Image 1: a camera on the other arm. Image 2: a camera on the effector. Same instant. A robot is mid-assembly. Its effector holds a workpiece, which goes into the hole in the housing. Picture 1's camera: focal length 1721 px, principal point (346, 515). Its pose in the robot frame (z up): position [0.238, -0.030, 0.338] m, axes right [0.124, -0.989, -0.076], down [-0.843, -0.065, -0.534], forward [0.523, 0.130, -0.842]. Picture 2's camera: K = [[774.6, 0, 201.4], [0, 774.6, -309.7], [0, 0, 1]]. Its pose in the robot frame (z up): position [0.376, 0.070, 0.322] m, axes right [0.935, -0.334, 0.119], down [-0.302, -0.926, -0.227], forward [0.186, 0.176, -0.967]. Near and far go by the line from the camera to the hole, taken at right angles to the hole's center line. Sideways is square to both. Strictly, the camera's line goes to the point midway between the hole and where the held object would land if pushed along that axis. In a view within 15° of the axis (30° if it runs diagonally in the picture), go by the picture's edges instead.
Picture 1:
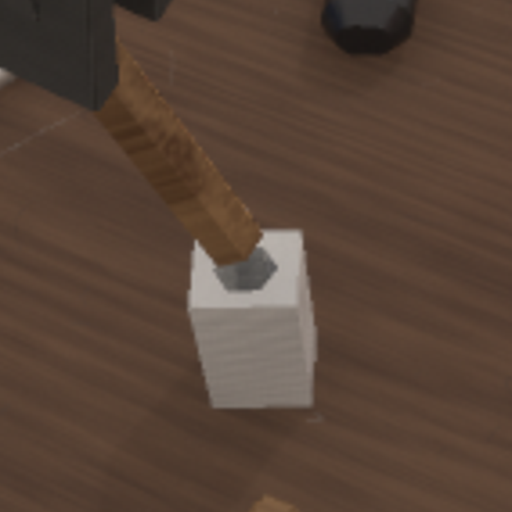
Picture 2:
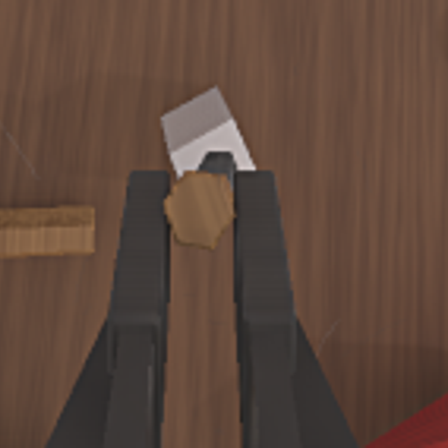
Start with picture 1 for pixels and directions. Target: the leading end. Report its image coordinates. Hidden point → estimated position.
(236, 244)
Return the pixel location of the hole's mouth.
(245, 269)
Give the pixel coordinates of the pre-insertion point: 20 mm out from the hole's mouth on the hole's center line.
(224, 158)
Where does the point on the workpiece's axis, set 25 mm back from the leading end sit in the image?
(131, 109)
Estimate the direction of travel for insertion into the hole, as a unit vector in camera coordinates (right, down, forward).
[0.08, 0.53, 0.84]
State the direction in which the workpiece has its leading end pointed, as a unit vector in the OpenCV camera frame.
[0.43, 0.49, 0.76]
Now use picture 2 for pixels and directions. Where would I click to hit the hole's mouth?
(218, 174)
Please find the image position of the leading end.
(212, 198)
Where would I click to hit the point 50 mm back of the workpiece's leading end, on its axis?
(199, 208)
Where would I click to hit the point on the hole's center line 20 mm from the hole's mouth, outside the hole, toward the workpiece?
(236, 224)
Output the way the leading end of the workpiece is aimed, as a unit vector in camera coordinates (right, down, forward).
[0.04, 0.53, 0.85]
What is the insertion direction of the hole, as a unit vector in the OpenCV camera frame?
[-0.12, 0.23, 0.97]
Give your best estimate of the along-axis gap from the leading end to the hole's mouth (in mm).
7 mm
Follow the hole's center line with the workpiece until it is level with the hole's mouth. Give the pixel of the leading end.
(206, 181)
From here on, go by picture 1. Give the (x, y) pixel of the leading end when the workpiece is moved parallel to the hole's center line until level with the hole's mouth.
(244, 282)
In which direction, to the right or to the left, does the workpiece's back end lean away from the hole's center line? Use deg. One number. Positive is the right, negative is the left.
-20
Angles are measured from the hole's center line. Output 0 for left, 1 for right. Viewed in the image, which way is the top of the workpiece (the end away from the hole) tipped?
0
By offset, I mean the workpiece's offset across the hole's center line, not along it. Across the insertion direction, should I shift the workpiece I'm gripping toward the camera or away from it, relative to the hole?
I should shift it away from the camera.
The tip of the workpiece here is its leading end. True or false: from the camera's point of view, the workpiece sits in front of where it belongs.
True
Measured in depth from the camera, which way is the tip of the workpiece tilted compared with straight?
Toward the camera
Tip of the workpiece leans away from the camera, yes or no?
No
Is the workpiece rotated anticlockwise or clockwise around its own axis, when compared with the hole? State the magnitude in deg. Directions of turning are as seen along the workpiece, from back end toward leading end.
clockwise, 4°
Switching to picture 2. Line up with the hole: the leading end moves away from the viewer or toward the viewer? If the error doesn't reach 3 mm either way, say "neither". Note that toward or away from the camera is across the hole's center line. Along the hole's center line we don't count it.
neither
